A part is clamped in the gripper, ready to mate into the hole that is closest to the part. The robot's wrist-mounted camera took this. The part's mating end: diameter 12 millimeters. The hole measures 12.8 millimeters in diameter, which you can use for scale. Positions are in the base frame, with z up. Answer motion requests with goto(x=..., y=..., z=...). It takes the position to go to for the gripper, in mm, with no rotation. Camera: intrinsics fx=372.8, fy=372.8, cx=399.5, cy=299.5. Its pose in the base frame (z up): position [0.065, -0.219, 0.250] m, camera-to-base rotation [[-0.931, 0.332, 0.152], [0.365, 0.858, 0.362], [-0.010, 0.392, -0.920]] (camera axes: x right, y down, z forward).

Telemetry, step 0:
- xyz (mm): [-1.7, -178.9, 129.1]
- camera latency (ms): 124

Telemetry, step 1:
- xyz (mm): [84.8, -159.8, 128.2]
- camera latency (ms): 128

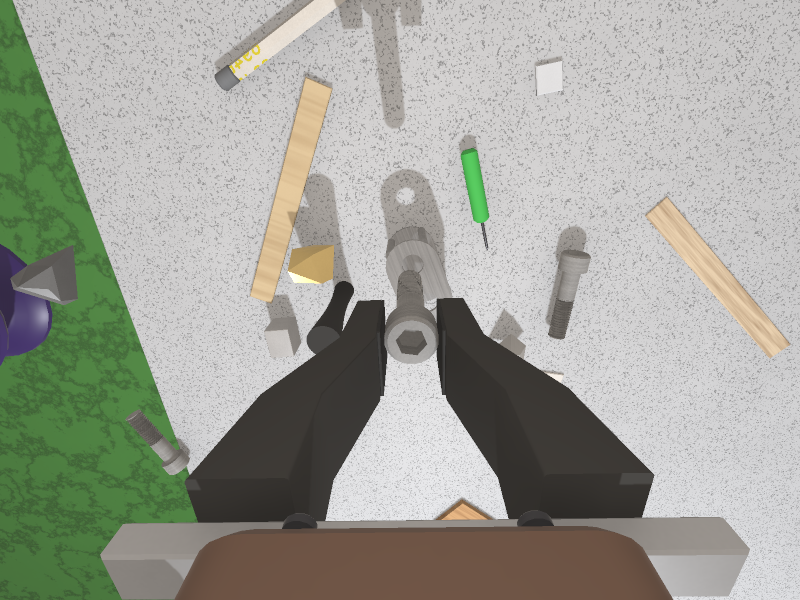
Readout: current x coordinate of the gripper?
84.8 mm
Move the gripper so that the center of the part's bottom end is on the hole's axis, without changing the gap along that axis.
goto(x=84.2, y=-154.9, z=128.2)
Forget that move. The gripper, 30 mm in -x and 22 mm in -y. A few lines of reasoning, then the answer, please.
Now at [84.8, -159.8, 128.2]
Move by [-30.0, -22.0, 0.0]
x: 84.8 - 30.0 = 54.8
y: -159.8 - 22.0 = -181.8
z: 128.2 + 0.0 = 128.2
=> goto(x=54.8, y=-181.8, z=128.2)
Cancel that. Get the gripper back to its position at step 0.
goto(x=-1.7, y=-178.9, z=129.1)
